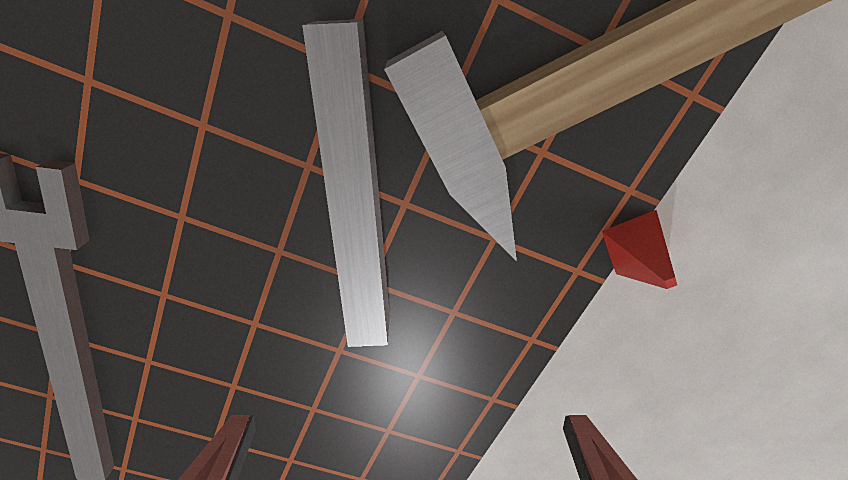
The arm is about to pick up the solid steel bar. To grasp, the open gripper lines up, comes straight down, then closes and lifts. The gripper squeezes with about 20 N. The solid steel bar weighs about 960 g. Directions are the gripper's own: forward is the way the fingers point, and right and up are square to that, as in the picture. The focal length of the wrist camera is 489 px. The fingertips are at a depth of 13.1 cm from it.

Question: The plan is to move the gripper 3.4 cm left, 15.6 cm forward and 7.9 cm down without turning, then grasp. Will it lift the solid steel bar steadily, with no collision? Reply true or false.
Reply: false
